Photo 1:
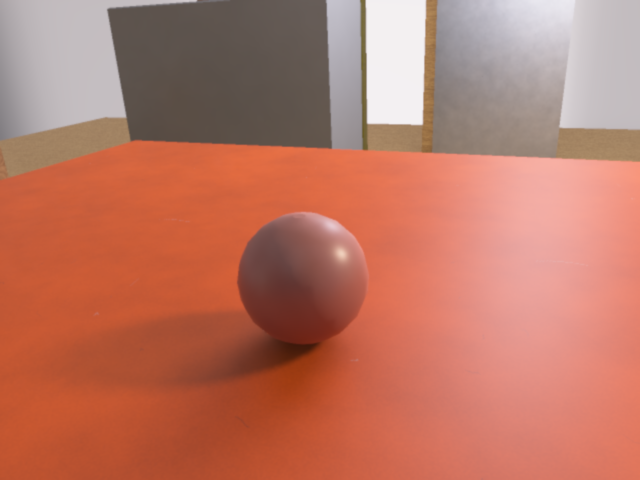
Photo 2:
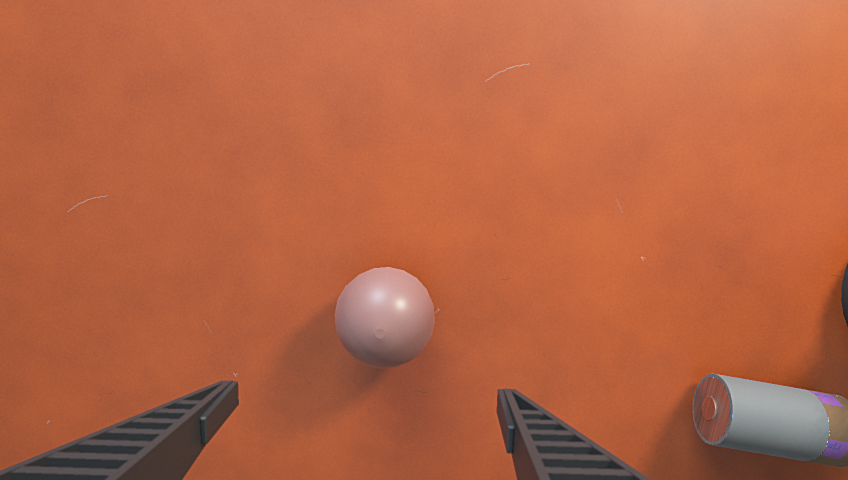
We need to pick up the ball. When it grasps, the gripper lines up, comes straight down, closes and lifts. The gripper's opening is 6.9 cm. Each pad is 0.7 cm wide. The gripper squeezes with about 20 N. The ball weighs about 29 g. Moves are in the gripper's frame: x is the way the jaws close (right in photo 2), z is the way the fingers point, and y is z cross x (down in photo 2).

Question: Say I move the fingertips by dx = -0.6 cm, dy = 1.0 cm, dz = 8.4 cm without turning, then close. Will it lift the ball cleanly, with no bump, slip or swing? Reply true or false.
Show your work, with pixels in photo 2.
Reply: Open fingertips: [298, 327] and [459, 331]
Their height above the table: 3.8 cm
Way in: clear.
The fingers overlap it by 0.7 cm from their tips.
They meet a corner or a slope.
That's too steep for friction to hold.
Answer: false

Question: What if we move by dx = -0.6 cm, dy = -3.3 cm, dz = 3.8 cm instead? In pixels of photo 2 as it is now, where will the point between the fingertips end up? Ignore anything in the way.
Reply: [363, 249]

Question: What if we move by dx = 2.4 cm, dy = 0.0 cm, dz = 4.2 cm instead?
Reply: [451, 344]

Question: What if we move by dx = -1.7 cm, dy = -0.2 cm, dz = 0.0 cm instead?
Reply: [304, 389]

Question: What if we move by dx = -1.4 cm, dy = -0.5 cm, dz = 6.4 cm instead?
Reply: [352, 308]
